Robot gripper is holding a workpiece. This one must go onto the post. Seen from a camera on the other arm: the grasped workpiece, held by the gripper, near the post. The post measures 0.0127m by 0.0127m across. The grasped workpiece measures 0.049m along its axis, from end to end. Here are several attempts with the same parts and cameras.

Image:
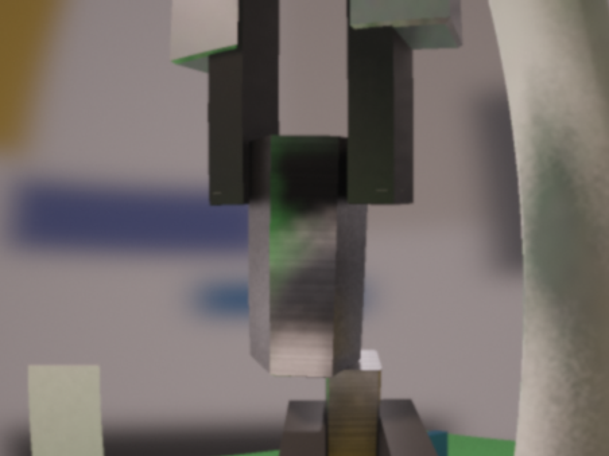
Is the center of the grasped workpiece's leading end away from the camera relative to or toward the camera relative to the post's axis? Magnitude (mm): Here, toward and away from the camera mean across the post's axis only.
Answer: 0 mm

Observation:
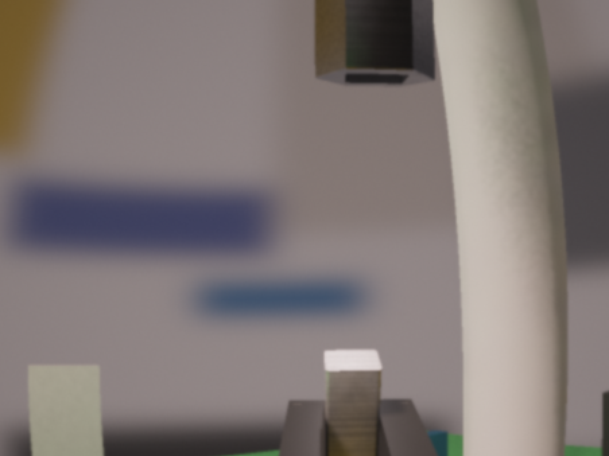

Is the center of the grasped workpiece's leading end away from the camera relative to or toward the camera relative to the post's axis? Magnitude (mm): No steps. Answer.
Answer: 0 mm

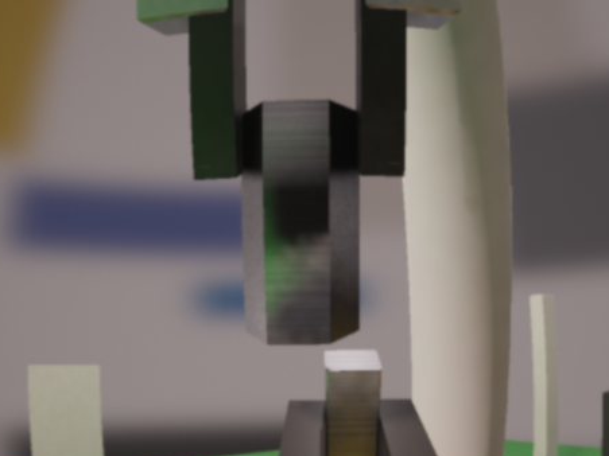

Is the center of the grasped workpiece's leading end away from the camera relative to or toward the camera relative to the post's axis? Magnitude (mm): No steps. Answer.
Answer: toward, 1 mm

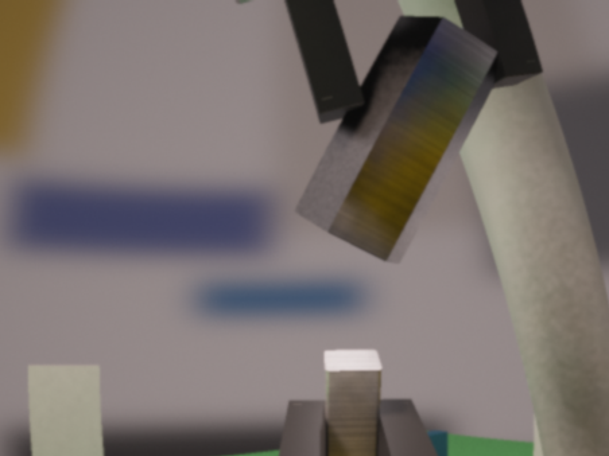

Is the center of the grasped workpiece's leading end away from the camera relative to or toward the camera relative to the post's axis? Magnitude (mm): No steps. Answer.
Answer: toward, 2 mm

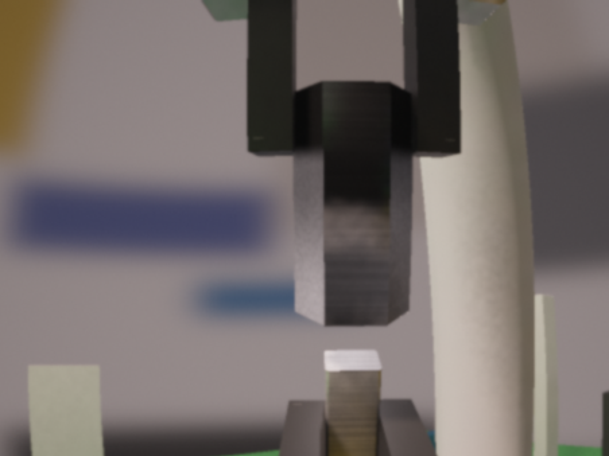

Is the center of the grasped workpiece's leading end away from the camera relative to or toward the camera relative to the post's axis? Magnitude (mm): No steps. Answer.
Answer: 0 mm

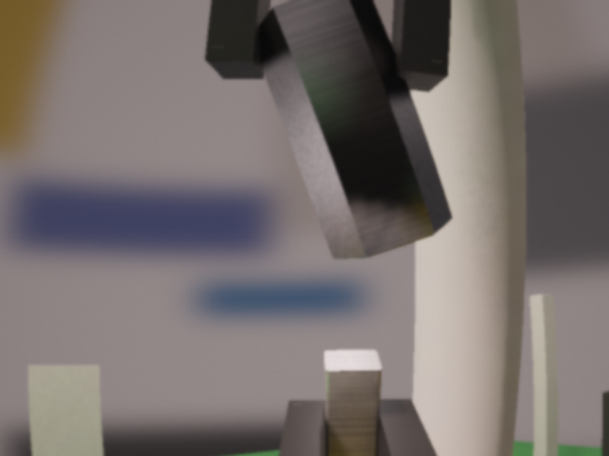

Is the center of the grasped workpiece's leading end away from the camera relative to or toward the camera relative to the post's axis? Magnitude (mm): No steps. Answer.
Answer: toward, 8 mm

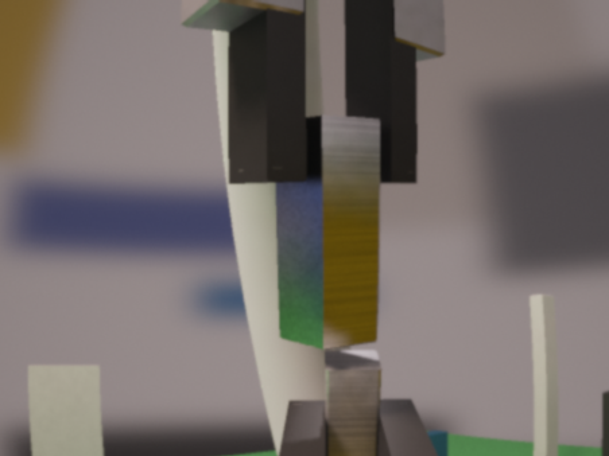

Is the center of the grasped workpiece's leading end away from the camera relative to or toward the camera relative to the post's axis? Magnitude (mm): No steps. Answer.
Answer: away, 5 mm
